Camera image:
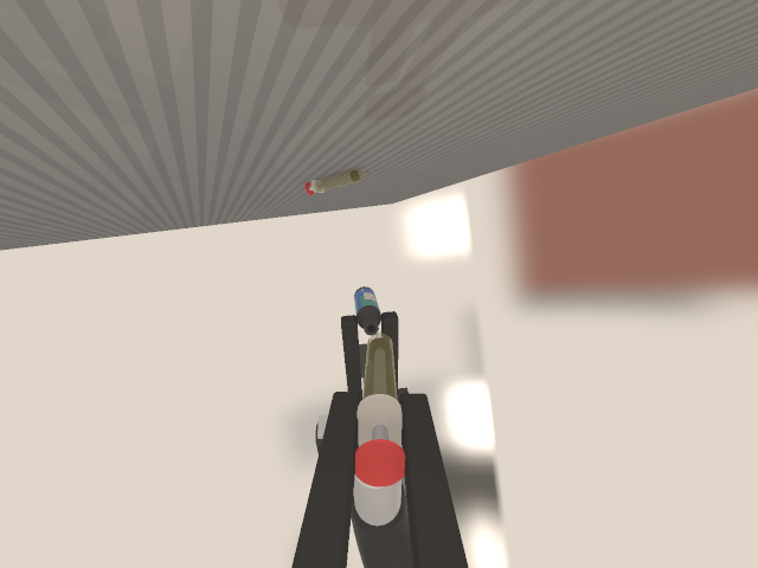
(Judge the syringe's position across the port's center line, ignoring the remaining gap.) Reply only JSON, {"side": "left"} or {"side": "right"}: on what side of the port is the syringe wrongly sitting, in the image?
{"side": "right"}
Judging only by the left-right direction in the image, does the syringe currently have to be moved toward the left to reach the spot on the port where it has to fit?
Yes
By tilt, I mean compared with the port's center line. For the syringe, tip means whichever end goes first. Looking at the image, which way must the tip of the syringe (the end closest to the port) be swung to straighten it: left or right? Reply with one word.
left
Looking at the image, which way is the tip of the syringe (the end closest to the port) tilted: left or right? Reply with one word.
right
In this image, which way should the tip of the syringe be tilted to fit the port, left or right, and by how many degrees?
Left, 6 degrees
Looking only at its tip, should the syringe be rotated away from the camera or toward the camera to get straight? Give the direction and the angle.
Toward the camera, 3°
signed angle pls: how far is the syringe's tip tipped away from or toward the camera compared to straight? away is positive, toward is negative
+3°
